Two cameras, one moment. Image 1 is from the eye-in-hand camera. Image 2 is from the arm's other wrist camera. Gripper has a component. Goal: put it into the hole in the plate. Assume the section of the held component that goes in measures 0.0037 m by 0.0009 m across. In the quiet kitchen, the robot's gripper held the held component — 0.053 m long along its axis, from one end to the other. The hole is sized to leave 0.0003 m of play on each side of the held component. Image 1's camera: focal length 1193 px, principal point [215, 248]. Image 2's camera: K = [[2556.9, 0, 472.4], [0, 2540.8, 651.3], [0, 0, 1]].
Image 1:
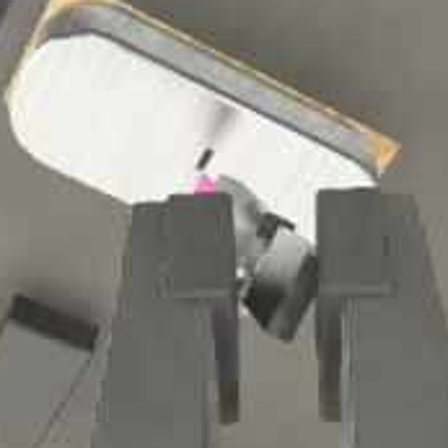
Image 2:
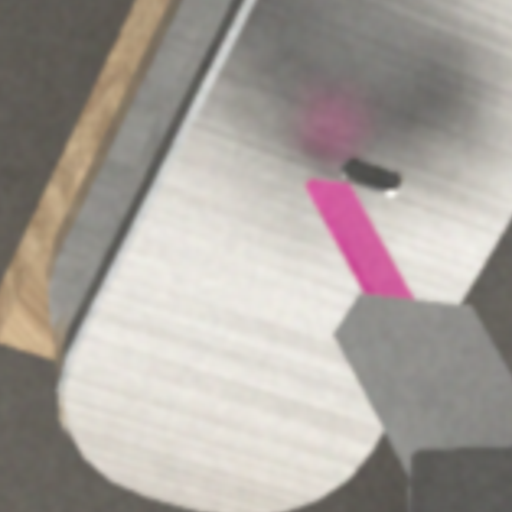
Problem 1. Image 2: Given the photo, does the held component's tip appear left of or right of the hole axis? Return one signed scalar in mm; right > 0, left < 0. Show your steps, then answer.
Tip at [327, 186], hole at [372, 176]
Gap along the axis ≈ 1.8 mm
Pushed straight in, it lands at [324, 171]
Its miss has a component of 45.1 px left
Scale that way ≈ 15.5 px/mm
Offset = 45.1 / 15.5 = 2.9 mm
Answer: -2.9
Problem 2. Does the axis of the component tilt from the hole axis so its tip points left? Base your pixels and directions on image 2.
Yes
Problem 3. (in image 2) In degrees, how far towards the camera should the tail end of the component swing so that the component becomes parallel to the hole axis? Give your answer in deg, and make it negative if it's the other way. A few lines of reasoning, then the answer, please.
If it were straight, the component would be seen about 33° from end-on
It's seen about 50° from end-on
Its tail end leans 50 - 33 = 17° farther from the camera, so its tip points closer to the camera
Answer: 17
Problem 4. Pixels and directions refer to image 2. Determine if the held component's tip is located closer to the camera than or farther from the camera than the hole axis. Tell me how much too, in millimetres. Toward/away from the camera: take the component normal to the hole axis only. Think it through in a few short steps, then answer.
Image 2: tip at [327, 186], hole at [372, 176]
Image 1: tip at [199, 184], hole at [204, 160]
Let g be the gap along the axis, d the offset away from image 2's camera, and s the offset to the right in image 2
s ≈ -2.9 mm
In image 2 it looks -0.2 mm out along the axis: 0.54 g + 0.84 d + 0.01 s = -0.2
In image 1 it looks -0.5 mm across the axis (right is positive): 0.97 d - 0.26 s = -0.5
Solving: g = 1.7 mm, d = -1.3 mm
Answer: 1.3 mm closer
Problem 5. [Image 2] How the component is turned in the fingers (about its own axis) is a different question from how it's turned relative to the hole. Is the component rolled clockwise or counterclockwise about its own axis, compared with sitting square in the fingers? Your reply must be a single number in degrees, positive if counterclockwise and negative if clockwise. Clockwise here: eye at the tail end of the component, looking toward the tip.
-29
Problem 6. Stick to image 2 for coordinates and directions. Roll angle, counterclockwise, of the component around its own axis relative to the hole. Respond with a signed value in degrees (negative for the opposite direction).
0
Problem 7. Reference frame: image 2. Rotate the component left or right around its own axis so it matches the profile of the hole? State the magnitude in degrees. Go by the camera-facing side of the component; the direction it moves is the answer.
0°
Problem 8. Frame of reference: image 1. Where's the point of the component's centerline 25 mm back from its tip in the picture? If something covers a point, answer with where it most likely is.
[238, 229]
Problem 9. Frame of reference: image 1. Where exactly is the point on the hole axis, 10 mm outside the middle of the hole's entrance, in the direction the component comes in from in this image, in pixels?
[202, 192]
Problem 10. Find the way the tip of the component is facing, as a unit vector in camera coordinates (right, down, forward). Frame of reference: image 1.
[-0.22, -0.29, 0.93]
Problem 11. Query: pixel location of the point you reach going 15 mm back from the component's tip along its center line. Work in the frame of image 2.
[421, 353]
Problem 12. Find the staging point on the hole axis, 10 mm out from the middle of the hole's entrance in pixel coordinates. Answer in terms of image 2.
[396, 262]
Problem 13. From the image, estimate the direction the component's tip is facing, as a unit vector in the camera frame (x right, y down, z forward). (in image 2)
[-0.41, -0.77, 0.48]
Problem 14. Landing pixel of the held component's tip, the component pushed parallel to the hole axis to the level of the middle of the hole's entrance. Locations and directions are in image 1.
[200, 178]
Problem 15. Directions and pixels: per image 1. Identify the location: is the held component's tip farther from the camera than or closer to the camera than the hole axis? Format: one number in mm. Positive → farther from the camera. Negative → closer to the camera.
3.2
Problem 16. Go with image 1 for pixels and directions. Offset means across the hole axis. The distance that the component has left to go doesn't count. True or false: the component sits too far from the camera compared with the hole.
True
